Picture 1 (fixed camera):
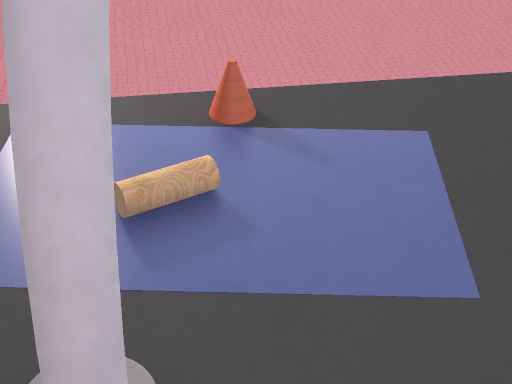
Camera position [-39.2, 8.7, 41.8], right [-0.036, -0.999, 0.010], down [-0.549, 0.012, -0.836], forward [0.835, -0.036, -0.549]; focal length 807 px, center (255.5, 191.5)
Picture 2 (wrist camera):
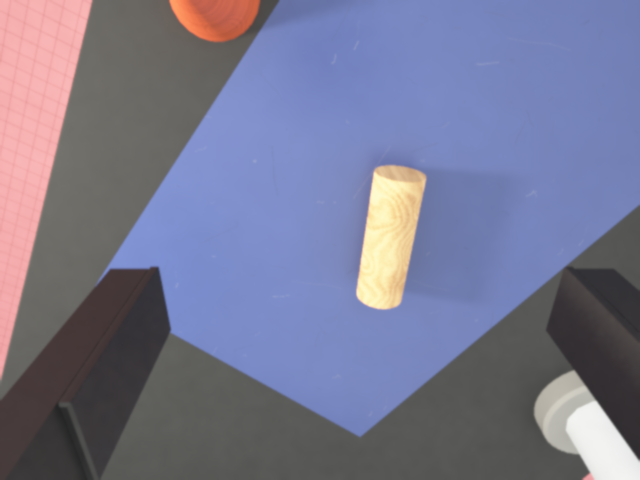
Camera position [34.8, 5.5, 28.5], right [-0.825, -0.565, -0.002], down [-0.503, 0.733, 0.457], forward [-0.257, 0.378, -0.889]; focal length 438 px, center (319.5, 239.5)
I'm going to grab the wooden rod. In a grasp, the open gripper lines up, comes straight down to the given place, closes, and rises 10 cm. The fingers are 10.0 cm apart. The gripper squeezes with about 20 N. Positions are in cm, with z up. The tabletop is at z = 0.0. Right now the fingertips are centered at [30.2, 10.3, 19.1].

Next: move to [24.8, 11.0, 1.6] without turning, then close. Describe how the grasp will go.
It's held firmly, and lifts cleanly.

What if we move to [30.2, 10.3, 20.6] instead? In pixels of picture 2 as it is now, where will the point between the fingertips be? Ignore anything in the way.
[364, 335]

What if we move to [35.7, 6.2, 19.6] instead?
[256, 16]
